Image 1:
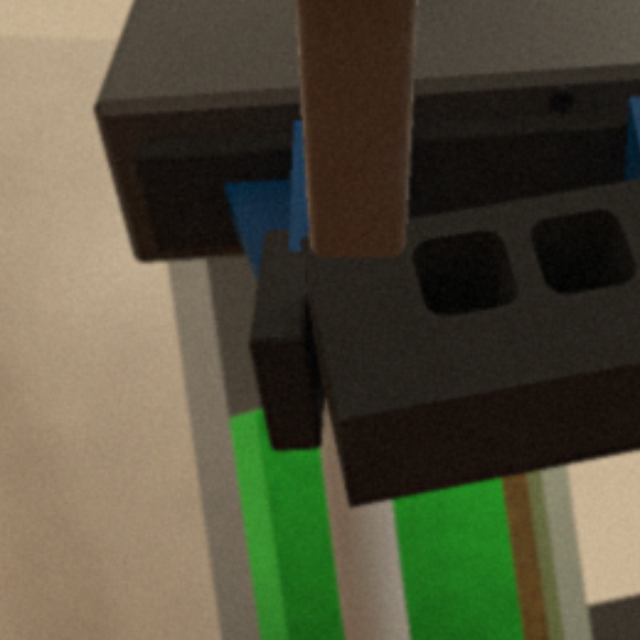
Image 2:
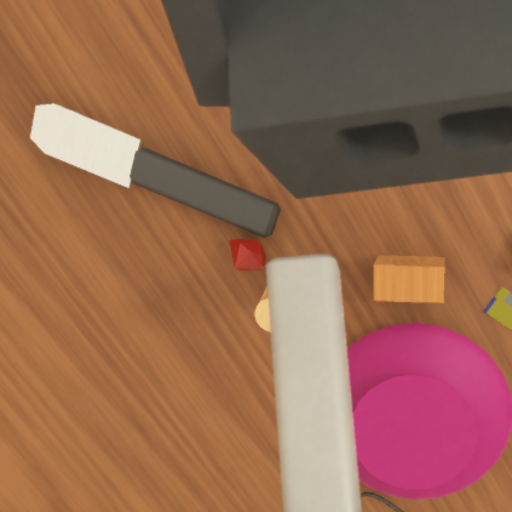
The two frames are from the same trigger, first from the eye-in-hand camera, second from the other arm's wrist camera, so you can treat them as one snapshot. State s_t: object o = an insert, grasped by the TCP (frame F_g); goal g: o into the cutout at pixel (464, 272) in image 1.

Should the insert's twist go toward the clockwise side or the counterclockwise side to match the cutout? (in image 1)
counterclockwise

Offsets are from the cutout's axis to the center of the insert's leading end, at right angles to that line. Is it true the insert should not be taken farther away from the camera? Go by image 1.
No

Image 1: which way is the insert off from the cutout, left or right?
left

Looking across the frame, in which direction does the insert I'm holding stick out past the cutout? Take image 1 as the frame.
To the left.

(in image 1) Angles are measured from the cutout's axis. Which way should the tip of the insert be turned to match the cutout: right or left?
Right

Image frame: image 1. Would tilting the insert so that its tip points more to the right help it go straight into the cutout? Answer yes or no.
yes
